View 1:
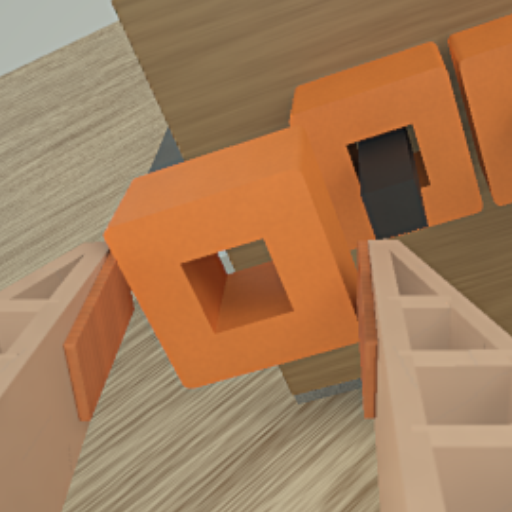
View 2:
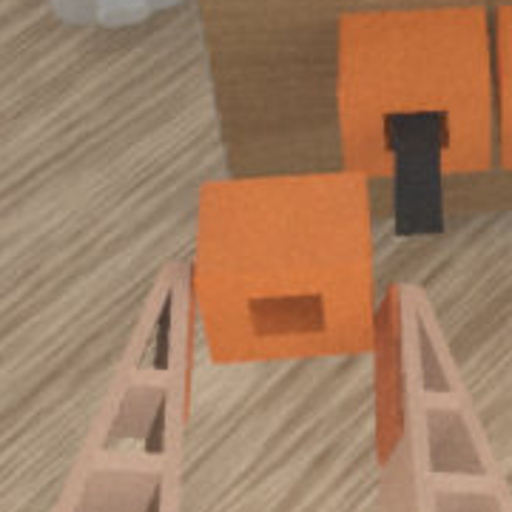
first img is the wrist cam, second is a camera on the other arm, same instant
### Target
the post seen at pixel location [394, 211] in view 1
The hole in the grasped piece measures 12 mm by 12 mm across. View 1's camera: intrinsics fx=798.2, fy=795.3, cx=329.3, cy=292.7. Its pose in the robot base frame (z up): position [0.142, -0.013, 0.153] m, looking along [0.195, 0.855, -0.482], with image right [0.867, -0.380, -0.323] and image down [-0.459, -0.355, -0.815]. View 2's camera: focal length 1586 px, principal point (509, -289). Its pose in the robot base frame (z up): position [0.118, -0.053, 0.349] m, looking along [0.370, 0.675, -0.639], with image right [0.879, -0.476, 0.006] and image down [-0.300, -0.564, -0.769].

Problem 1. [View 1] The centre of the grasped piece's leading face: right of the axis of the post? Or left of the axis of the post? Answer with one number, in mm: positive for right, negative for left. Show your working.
Leading end at (248, 231), post at (394, 211)
Gap along the axis ≈ 1.6 mm
Pushed straight on, it lands at (249, 227)
Its miss has a component of 144.1 px left
Scale that way ≈ 6.41 px/mm
Offset = 144.1 / 6.41 = 22.5 mm
Final answer: -22.5
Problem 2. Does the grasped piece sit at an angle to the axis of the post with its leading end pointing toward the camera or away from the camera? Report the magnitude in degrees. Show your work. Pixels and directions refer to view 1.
Leading end at (248, 231)
10 mm back along its center line: (242, 262)
If it were straight, that would be at (241, 262)
The difference has a component of 0.5 px toward the camera
At about 6.04 px/mm, that's 0.5 / 6.04 = 0.1 mm
Its tail end leans asin(0.1 / 10) = 1° that way, so its leading end points away from the camera
Final answer: Away, 1 degree
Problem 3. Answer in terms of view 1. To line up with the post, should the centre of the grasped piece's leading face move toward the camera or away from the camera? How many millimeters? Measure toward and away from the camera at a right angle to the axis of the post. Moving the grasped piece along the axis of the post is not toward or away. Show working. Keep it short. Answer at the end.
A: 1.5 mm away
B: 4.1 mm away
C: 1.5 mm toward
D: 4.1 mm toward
View 1: leading end at (248, 231), post at (394, 211)
View 2: leading end at (289, 222), post at (419, 221)
Let g be the gap along the axis, d the offset away from view 1's camera, and s the offset to the right in view 1
s ≈ -22.5 mm
In view 1 it looks 0.0 mm out along the axis: 0.43 g + 0.88 d + 0.19 s = 0.0
In view 2 it looks -0.9 mm out along the axis: 0.84 g + 0.5 d + 0.19 s = -0.9
Solving: g = 1.6 mm, d = 4.1 mm
Final answer: D
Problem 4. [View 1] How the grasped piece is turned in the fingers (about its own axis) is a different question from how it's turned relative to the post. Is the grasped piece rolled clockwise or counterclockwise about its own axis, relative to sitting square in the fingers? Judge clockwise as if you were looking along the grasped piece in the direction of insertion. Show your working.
Across its leading end, its midline runs from (166, 257) to (333, 205)
Square in the fingers, that would run from (159, 232) to (338, 231)
So it's rolled about 18° counterclockwise
Final answer: Counterclockwise
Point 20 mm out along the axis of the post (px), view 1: (403, 274)
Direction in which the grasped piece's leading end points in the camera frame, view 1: [-0.01, -0.51, 0.86]
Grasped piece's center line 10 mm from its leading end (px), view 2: (288, 274)
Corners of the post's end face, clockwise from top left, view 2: (394, 209), (442, 206), (443, 233), (396, 236)
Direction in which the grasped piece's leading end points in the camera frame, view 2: [-0.09, -0.64, 0.77]
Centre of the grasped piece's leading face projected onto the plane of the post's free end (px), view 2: (289, 214)
